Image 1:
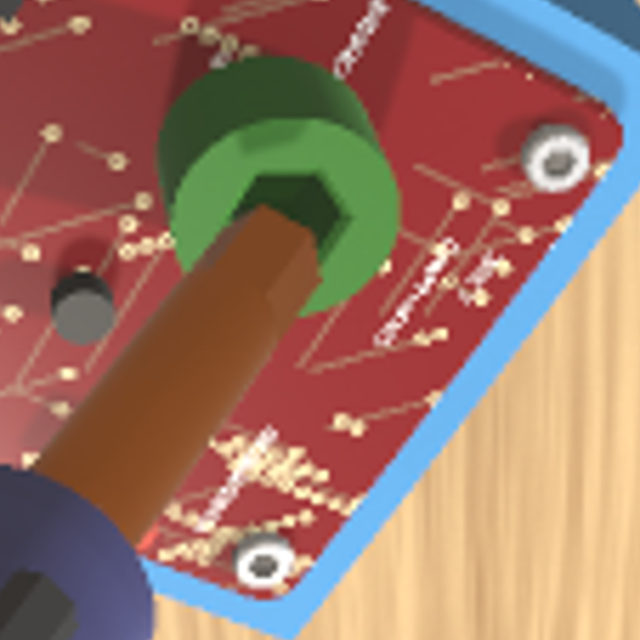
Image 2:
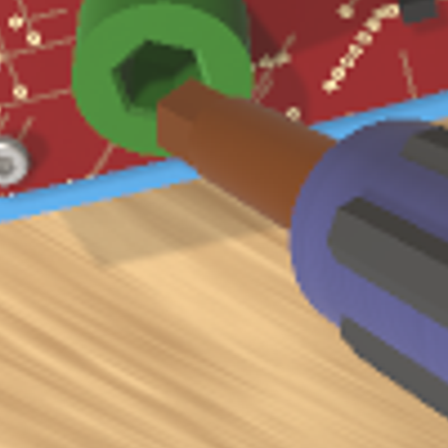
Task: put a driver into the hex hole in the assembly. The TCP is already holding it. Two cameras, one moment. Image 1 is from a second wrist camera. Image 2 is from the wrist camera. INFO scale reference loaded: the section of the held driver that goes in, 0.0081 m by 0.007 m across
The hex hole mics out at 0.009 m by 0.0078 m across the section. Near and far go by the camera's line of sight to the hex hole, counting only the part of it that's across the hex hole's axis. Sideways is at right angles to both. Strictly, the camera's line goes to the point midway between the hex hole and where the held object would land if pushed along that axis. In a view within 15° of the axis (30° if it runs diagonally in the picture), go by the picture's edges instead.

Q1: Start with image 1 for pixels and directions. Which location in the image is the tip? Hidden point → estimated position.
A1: (274, 252)
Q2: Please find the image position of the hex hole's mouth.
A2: (286, 221)
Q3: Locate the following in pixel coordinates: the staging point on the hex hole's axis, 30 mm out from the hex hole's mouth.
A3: (360, 462)
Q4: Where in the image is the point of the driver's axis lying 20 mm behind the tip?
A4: (165, 398)
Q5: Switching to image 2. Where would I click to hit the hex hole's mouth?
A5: (162, 82)
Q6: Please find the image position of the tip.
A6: (190, 119)
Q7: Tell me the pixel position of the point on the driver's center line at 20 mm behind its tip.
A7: (278, 167)
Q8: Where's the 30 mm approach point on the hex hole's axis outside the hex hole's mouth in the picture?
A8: (159, 277)
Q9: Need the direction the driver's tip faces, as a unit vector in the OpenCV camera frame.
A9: [-0.38, -0.04, 0.93]
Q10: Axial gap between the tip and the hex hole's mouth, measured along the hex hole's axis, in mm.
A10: 7.1 mm
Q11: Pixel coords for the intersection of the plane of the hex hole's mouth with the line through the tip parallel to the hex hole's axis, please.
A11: (190, 79)
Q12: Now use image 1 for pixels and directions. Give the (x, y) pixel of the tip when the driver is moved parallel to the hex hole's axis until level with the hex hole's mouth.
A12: (259, 203)
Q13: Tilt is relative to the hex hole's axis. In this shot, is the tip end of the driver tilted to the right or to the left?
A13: It's tilted to the right.
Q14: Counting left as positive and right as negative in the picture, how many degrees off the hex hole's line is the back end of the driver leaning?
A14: 28.0°
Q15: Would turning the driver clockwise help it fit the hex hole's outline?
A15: No.
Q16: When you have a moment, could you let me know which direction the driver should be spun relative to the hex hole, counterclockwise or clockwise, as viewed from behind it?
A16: Counterclockwise
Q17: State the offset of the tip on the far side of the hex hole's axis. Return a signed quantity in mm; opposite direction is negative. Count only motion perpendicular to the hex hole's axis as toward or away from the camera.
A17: -2.2
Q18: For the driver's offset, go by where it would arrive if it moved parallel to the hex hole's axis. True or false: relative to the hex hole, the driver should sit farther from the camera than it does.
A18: True
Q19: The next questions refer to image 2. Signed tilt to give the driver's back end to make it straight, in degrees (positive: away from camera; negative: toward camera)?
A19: +21.6°
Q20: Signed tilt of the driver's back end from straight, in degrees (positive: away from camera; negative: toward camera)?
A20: -21.6°
